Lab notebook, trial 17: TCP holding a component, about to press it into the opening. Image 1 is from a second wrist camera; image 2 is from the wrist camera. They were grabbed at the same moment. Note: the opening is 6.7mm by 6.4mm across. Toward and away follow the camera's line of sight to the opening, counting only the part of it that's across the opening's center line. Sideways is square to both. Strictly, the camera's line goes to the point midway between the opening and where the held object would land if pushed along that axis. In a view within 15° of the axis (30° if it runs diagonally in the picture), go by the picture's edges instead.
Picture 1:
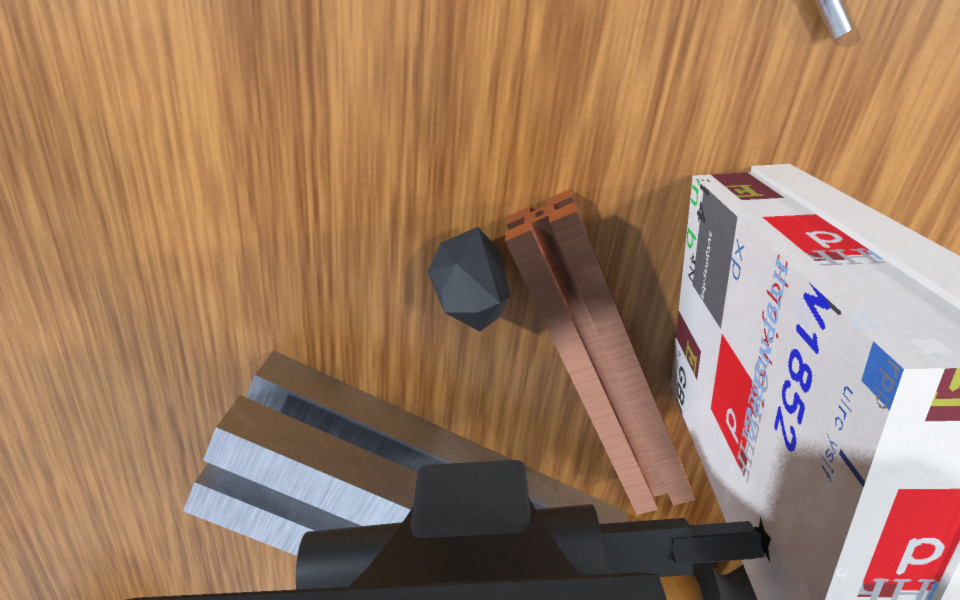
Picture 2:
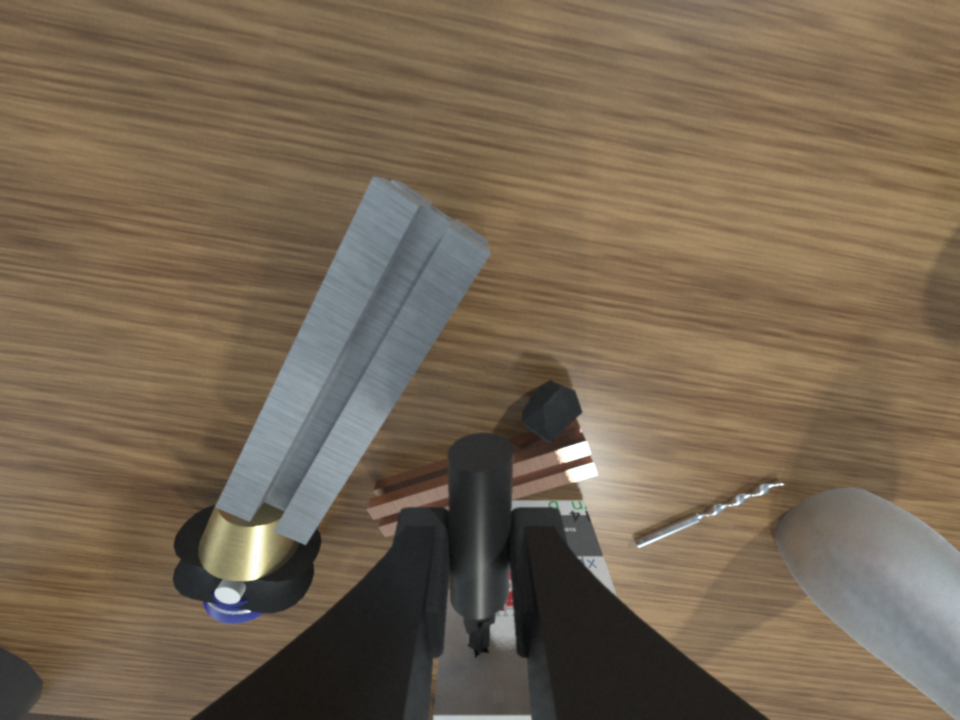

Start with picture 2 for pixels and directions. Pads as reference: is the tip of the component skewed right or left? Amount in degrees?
0 deg
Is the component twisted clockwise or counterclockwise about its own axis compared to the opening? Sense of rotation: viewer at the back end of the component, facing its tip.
counterclockwise
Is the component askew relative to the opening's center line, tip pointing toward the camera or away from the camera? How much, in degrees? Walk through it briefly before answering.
If it were straight, the component would be seen about 30° from end-on
It's seen about 24° from end-on
Its back end leans 30 - 24 = 6° toward the camera, so its tip points away from the camera
Answer: 6 deg away
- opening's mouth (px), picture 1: (762, 539)
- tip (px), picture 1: (756, 541)
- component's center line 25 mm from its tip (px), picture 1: (594, 552)
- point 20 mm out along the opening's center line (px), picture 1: (630, 538)
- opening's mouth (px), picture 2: (479, 645)
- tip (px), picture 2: (479, 643)
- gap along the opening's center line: 1.1 mm
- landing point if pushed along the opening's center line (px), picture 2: (479, 646)
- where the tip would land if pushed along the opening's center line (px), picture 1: (763, 541)
